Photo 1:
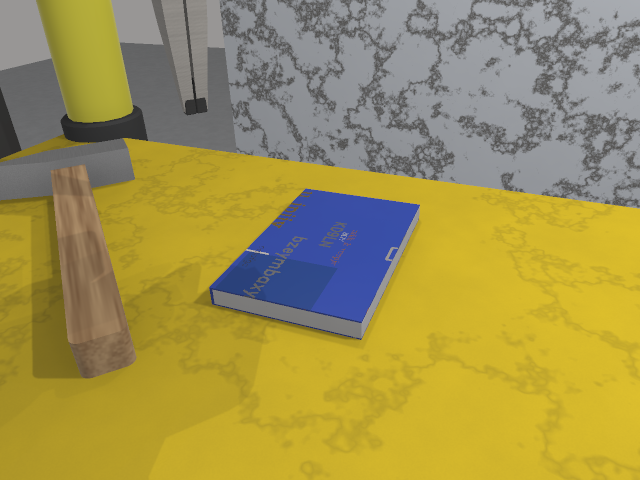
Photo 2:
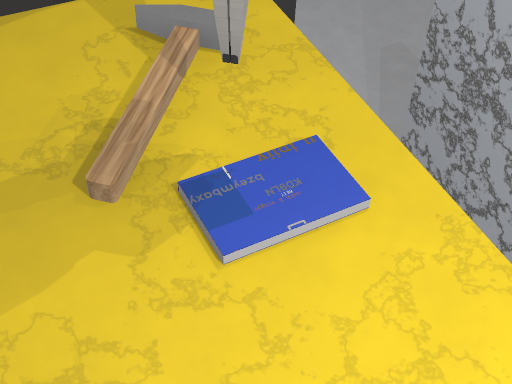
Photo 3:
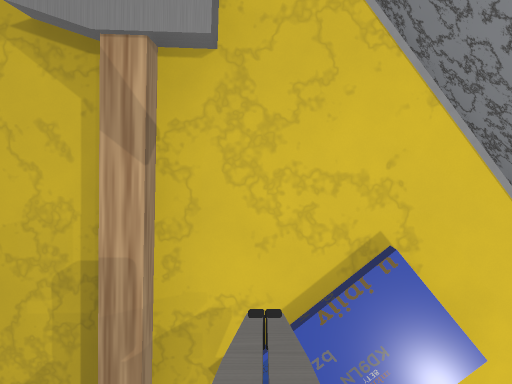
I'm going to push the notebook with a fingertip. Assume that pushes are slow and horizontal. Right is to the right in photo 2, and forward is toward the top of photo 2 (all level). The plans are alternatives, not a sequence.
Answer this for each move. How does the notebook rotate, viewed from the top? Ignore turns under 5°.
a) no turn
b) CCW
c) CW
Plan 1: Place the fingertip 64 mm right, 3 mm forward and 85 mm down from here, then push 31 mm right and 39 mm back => c
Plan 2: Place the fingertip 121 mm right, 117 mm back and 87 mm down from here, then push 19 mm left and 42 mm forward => b
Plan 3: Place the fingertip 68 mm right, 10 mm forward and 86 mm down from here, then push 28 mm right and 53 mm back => c
